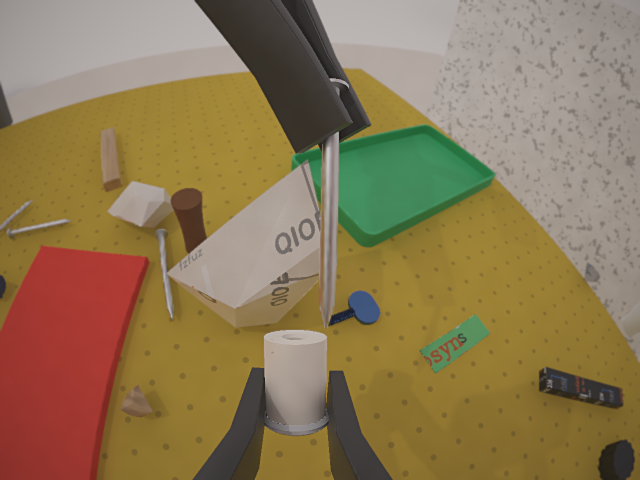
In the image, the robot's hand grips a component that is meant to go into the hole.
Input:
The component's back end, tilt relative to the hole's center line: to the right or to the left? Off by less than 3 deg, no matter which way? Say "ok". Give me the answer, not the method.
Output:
ok
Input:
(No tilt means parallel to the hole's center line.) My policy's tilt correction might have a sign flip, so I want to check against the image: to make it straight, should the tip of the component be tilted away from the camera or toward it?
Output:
The tip should be tilted toward the camera.
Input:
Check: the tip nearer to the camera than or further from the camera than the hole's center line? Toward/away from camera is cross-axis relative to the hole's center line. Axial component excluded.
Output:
Nearer
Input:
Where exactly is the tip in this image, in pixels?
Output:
(326, 328)
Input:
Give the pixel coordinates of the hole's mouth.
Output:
(295, 336)
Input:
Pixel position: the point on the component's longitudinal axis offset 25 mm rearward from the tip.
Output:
(328, 237)
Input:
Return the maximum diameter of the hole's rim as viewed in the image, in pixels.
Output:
20
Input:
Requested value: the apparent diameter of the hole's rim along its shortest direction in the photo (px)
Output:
5
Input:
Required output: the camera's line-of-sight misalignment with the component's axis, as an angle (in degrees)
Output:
75
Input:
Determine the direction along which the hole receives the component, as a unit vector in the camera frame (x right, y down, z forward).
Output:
[-0.01, 1.00, -0.06]
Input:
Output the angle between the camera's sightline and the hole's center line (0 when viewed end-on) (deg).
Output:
76
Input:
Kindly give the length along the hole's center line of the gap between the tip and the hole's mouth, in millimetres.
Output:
4
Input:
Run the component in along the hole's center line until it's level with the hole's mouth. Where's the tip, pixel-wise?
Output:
(325, 341)
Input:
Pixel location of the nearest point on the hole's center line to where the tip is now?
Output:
(295, 323)
